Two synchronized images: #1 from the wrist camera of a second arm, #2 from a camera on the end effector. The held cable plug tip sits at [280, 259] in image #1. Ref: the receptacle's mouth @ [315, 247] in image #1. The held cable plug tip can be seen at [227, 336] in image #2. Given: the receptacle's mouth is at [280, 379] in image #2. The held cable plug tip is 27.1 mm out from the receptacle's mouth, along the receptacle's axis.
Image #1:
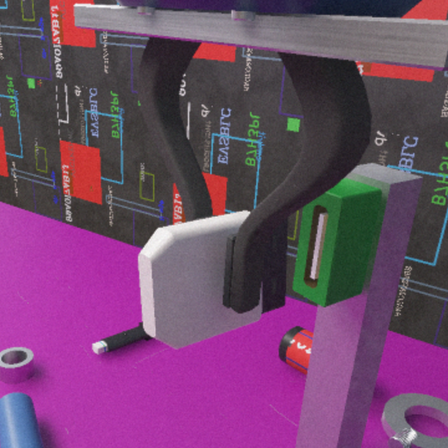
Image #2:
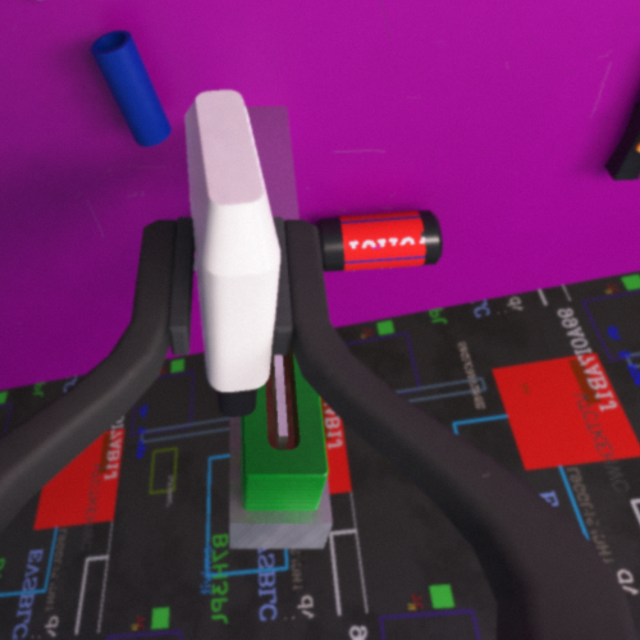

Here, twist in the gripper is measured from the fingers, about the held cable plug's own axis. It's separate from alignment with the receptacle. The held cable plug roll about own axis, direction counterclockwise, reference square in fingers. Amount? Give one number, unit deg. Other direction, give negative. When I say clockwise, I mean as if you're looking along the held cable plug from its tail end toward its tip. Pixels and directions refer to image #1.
7

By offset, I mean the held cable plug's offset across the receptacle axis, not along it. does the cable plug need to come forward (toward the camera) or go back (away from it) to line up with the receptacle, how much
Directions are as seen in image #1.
back, 12 mm

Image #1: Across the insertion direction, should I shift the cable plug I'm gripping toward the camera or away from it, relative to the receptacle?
I should shift it away from the camera.

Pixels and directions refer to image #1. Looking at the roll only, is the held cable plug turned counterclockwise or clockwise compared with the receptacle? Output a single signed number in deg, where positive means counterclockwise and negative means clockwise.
7
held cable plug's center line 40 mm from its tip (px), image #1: [161, 292]
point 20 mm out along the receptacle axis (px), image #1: [270, 260]
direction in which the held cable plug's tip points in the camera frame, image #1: [0.81, -0.23, 0.54]
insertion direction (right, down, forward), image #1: [0.81, -0.23, 0.54]
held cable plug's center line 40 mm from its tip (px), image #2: [227, 166]
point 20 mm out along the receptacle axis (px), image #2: [286, 327]
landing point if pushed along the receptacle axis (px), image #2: [228, 407]
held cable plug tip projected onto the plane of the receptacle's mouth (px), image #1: [343, 241]

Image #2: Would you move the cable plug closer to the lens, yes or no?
No

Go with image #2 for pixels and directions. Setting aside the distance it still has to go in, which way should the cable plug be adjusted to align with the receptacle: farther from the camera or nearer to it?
Farther

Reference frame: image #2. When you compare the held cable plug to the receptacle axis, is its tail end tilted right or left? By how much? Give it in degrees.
0°
